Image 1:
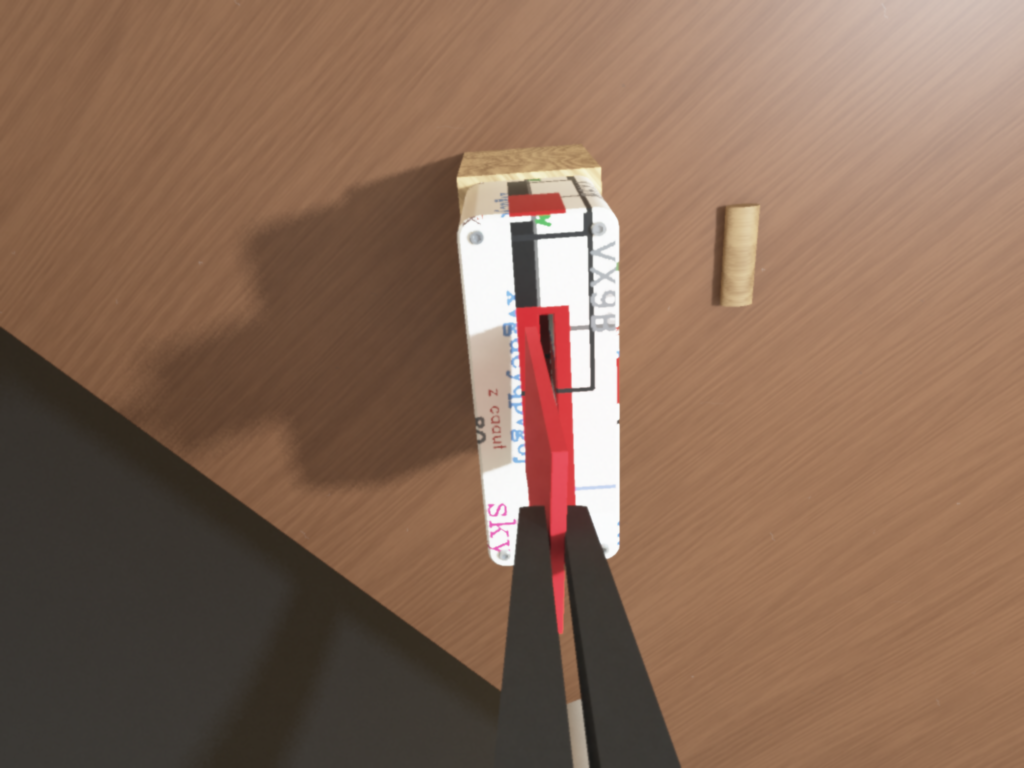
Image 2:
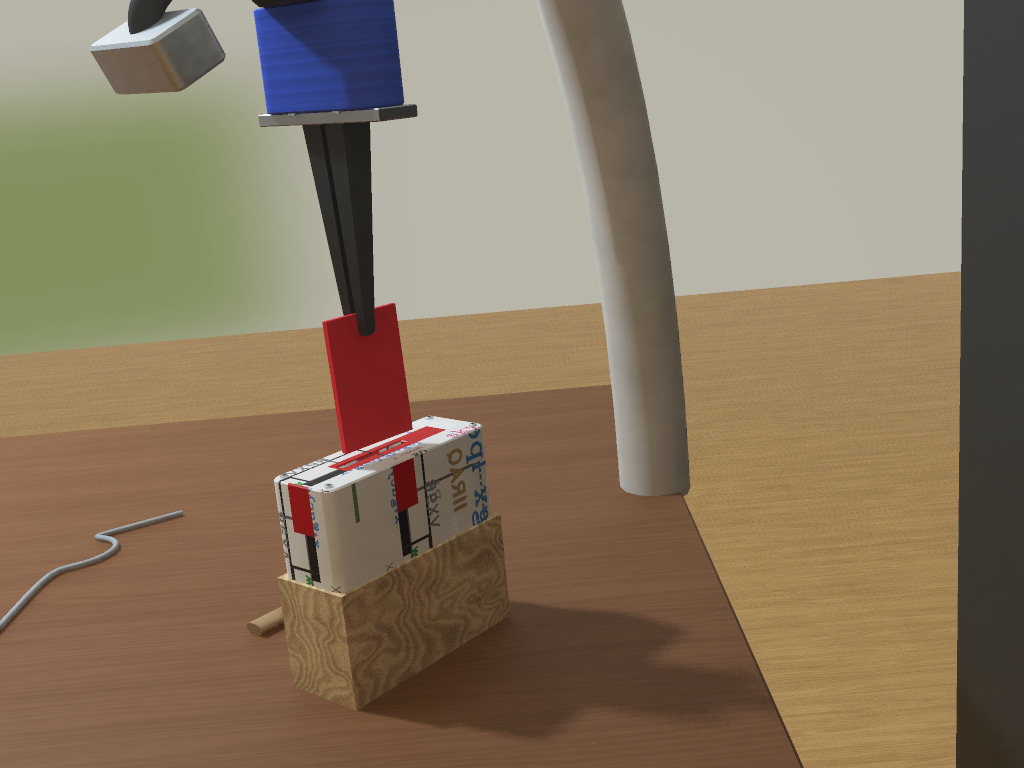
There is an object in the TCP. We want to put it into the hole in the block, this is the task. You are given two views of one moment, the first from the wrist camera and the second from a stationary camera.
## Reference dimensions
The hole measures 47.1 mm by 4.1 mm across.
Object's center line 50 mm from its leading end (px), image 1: (548, 498)
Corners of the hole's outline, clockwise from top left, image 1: (538, 315), (552, 314), (559, 455), (546, 456)
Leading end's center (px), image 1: (530, 401)
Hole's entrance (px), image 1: (549, 389)
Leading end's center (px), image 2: (378, 441)
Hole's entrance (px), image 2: (372, 453)
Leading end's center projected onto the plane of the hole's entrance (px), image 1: (529, 389)
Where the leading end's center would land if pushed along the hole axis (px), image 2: (380, 455)
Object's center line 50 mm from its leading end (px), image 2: (364, 348)
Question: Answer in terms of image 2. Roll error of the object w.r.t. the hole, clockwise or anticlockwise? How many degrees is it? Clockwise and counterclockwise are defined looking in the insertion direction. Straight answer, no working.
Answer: Clockwise, 3.3°
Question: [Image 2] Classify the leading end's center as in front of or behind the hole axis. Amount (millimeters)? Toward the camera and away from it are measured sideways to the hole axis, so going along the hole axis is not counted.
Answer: In front, 4.7 mm
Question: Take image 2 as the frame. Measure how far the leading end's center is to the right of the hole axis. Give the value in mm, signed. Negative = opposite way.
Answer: +3.9
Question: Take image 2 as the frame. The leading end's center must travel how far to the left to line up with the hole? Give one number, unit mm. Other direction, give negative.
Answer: +3.9
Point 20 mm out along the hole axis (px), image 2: (368, 417)
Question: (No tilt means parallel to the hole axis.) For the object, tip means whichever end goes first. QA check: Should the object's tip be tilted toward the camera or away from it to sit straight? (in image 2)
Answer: The tip should be tilted 1.9° away from the camera.
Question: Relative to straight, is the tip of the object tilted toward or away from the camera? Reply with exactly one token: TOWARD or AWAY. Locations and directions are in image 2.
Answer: TOWARD
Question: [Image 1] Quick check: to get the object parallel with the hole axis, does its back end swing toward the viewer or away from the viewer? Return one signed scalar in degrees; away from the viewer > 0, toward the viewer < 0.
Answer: -0.3
